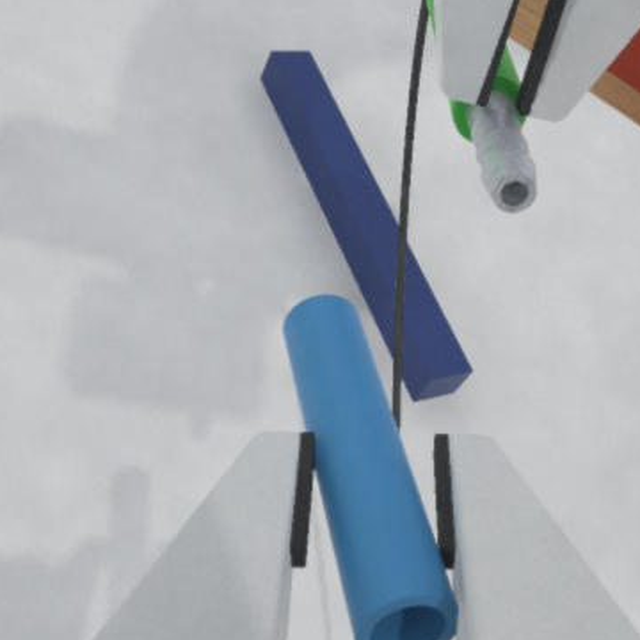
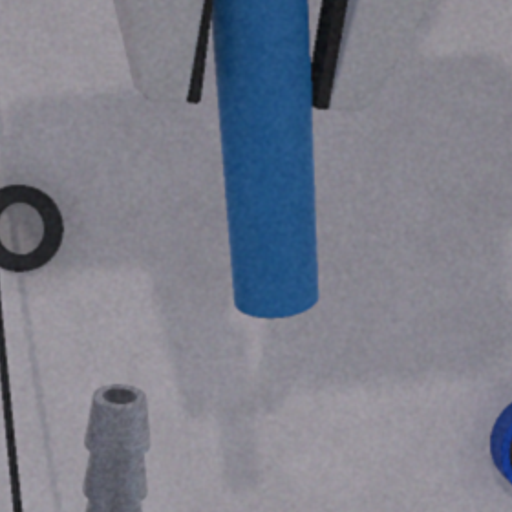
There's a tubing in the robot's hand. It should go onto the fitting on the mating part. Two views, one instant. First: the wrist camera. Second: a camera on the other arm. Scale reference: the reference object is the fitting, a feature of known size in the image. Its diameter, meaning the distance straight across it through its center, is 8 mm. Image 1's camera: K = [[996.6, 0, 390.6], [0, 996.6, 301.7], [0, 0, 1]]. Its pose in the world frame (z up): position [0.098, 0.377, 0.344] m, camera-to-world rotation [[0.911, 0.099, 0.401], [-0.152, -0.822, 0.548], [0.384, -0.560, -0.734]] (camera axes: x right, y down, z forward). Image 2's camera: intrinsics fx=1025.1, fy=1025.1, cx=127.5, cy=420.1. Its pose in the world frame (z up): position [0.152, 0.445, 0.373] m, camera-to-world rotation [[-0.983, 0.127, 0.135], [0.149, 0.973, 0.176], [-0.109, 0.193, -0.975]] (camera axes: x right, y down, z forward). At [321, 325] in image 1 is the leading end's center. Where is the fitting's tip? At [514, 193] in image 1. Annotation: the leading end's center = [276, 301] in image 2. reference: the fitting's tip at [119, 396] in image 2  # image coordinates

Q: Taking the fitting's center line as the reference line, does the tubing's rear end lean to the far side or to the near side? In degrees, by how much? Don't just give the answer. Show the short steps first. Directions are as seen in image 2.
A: If it were straight, the tubing would be seen about 69° from end-on
It's seen about 66° from end-on
Its rear end leans 69 - 66 = 3° to the near side, so its leading end points to the far side
Answer: 3° to the near side
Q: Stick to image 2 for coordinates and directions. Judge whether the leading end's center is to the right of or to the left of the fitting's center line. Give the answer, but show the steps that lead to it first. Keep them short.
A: Leading end at [276, 301], fitting at [119, 396]
Gap along the axis ≈ 2.0 mm
Pushed straight on, it lands at [274, 314]
Its miss has a component of 145.4 px right
Scale that way ≈ 7.84 px/mm
Offset = 145.4 / 7.84 = 18.5 mm
Answer: right
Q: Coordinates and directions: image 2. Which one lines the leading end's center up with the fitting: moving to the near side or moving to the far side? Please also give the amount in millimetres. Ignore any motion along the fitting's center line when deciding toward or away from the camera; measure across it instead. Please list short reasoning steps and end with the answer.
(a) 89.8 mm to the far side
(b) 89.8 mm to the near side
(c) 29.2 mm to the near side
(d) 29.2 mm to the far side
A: Image 2: leading end at [276, 301], fitting at [119, 396]
Image 1: leading end at [321, 325], fitting at [514, 193]
Let g be the gap along the axis, d the offset away from image 2's camera, and s the offset to the right in image 2
s ≈ 18.6 mm
In image 2 it looks 14.2 mm out along the axis: 0.89 g + 0.45 d - 0.04 s = 14.2
In image 1 it looks -33.0 mm across the axis (right is positive): -0.64 d - 0.77 s = -33.0
Solving: g = 2.0 mm, d = 29.2 mm
Answer: c
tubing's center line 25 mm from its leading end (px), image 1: [353, 439]
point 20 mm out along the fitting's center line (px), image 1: [538, 274]
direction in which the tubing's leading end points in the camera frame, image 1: [-0.22, -0.58, 0.78]
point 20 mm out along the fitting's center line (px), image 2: [128, 228]
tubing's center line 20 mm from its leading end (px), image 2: [267, 159]
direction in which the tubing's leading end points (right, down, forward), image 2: [0.13, 0.86, 0.50]
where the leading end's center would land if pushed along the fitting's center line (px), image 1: [321, 317]
